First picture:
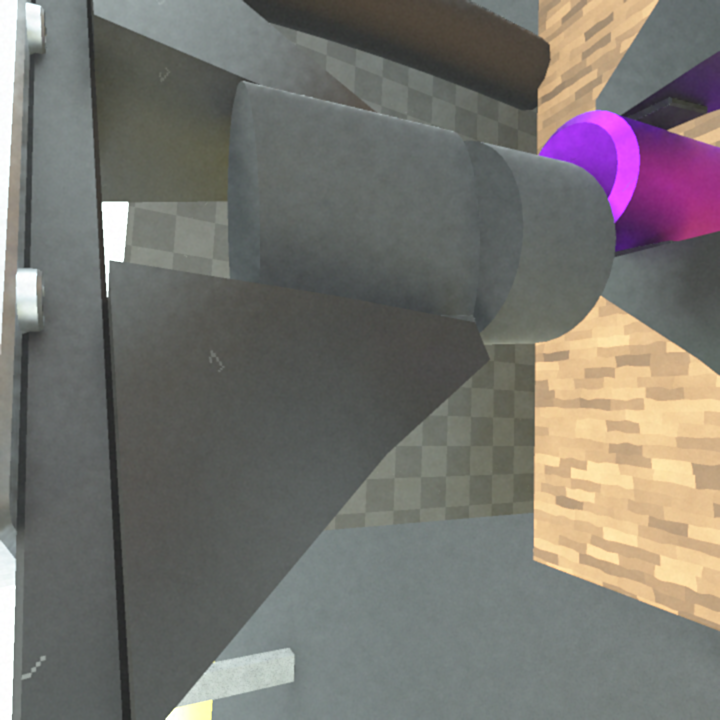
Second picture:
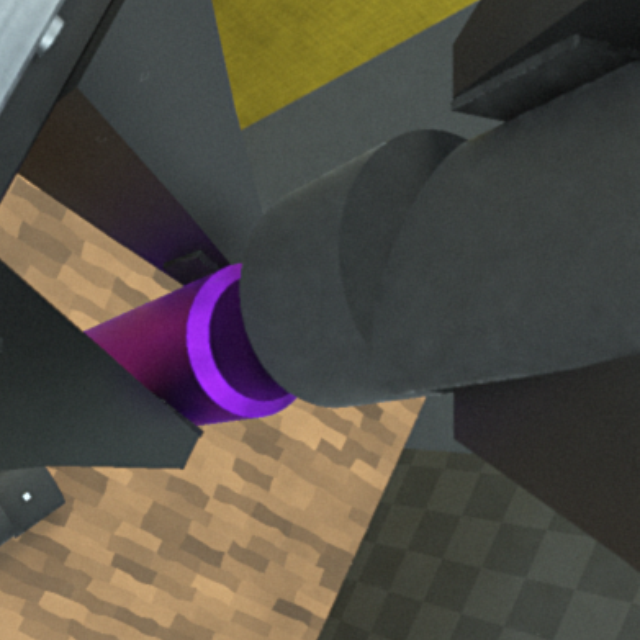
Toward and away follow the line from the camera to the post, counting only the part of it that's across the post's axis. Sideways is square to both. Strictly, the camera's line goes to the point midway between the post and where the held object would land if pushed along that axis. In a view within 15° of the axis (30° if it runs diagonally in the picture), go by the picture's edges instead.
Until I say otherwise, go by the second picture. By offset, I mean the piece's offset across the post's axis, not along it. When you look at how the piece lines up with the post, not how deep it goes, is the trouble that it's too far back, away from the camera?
Yes
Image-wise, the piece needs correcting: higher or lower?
Lower
